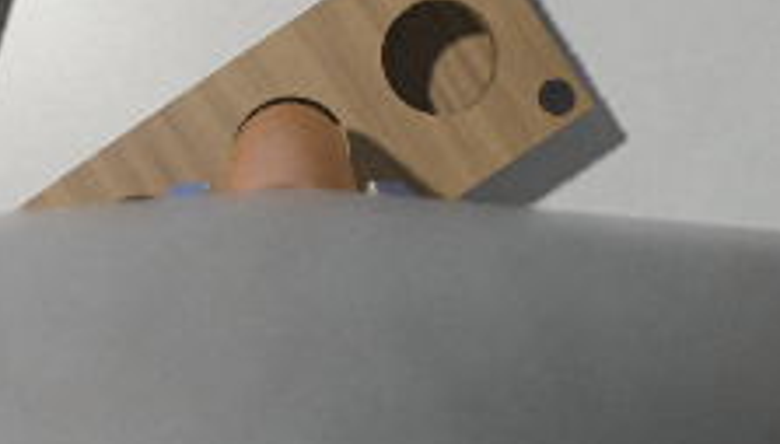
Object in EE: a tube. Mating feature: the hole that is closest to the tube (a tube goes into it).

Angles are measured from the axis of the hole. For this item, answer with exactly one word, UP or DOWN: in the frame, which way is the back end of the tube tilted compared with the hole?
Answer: DOWN
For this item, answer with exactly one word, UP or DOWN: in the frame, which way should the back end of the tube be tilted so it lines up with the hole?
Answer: UP
